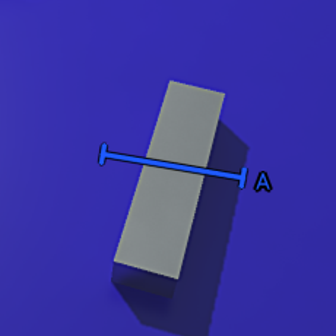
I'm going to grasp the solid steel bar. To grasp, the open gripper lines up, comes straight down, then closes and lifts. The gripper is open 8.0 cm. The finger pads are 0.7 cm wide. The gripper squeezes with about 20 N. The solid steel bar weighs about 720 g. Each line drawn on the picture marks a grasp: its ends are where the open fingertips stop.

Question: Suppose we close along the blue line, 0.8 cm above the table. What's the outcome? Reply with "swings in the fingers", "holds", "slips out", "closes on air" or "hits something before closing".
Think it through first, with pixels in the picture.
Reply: Open fingertips: (102, 154) and (242, 177)
Way in: clear.
The fingers overlap it by 1.4 cm from their tips.
Width at the pads: 3.2 cm
Once gripped, the pads press on it about 5° from head-on.
Weight: about 720 g
Center of mass: (170, 182), 1.4 cm horizontally from the middle of where it's gripped
The pads can hold that.
Answer: holds
